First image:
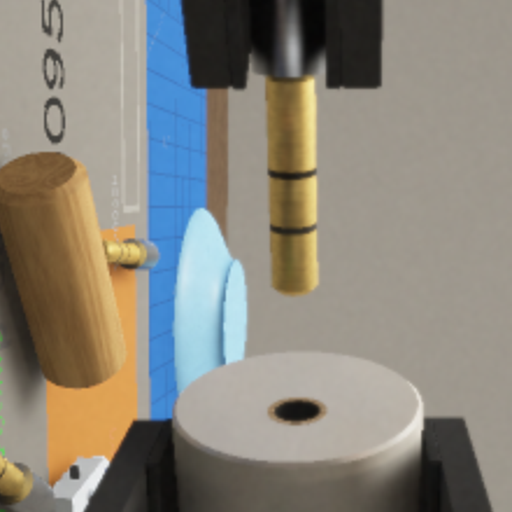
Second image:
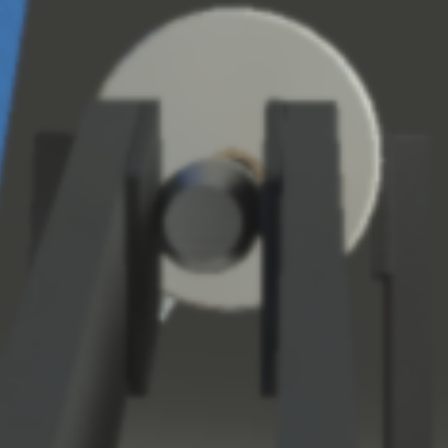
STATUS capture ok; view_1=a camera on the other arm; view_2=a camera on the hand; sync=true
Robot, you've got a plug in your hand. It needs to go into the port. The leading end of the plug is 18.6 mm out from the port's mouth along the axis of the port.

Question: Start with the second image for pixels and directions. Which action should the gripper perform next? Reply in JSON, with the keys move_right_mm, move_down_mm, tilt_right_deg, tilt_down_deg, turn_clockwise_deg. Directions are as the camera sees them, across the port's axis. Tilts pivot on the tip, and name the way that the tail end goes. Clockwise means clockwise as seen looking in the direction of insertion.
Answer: {"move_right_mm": 0.0, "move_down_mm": 0.0, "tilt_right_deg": 0, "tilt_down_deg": 0, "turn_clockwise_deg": 0}
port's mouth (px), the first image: (297, 410)
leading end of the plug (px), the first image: (294, 290)
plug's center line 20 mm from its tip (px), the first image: (291, 148)
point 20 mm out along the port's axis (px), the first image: (294, 281)
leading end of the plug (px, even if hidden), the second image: (226, 192)
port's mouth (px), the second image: (231, 184)
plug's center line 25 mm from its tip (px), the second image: (217, 205)
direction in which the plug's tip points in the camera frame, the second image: [-0.03, 0.10, 0.99]
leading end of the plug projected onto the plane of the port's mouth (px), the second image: (231, 184)
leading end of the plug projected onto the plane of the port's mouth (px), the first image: (297, 411)
